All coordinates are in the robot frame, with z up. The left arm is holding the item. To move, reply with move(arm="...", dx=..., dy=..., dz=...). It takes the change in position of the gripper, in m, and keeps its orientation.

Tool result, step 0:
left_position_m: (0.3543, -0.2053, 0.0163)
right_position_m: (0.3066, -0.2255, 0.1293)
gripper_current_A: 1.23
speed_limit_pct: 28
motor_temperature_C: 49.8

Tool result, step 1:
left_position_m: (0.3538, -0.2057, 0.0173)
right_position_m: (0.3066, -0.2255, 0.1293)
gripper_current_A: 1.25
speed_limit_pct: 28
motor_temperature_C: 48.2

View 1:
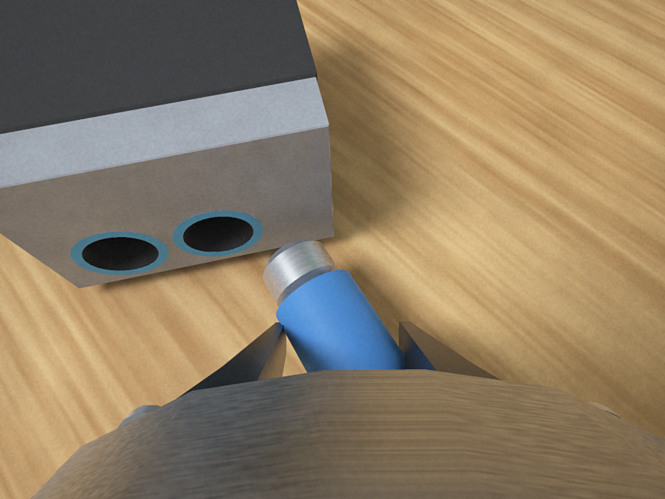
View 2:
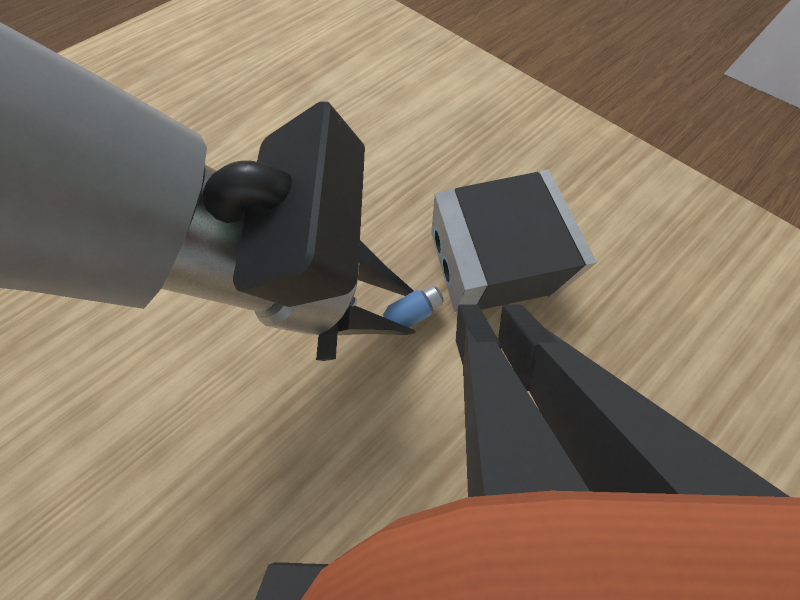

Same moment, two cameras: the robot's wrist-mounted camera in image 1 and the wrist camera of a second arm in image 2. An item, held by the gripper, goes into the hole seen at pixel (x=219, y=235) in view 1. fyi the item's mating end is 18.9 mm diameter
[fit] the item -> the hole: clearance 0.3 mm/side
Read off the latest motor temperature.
48.2 C
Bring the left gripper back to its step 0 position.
move(arm="left", dx=0.0005, dy=0.0004, dz=-0.0010)
